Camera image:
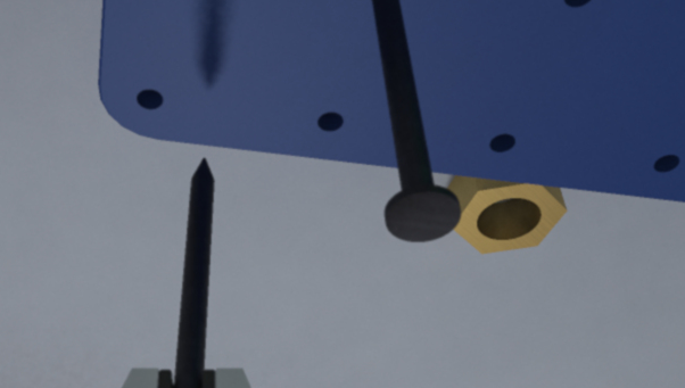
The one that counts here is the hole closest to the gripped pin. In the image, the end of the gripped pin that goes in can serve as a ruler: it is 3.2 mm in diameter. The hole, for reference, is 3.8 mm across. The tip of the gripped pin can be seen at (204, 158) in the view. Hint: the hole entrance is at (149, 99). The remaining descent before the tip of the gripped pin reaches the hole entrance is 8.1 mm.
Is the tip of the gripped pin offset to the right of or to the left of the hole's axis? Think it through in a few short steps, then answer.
Tip at (204, 158), hole at (149, 99)
Gap along the axis ≈ 8.1 mm
Pushed straight in, it lands at (205, 119)
Its miss has a component of 57.3 px right
Scale that way ≈ 7.0 px/mm
Offset = 57.3 / 7.0 = 8.2 mm
So: right

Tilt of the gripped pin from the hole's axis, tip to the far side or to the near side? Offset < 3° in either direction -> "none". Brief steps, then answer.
If it were straight, the gripped pin would be seen about 44° from end-on
It's seen about 38° from end-on
Its rear end leans 44 - 38 = 6° to the near side, so its tip points to the far side
So: far side

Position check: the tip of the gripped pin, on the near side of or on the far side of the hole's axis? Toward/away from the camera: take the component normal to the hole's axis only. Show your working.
Tip at (204, 158), hole at (149, 99)
Gap along the axis ≈ 8.1 mm
Pushed straight in, it lands at (205, 119)
Its miss has a component of 15.4 px to the far side
Scale that way ≈ 5.27 px/mm
Offset = 15.4 / 5.27 = 2.9 mm
So: far side

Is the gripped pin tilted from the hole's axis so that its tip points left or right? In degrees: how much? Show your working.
Tip at (204, 158)
30 mm back along its center line: (193, 319)
If it were straight, that would be at (197, 337)
The difference has a component of 6.0 px left
At about 8.59 px/mm, that's 6.0 / 8.59 = 0.7 mm
Its rear end leans asin(0.7 / 30) = 1° that way, so its tip points right
So: 1° right
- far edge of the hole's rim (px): (149, 109)
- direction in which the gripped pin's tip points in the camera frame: [0.01, -0.68, 0.73]
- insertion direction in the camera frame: [0.00, -0.76, 0.65]
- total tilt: 6°
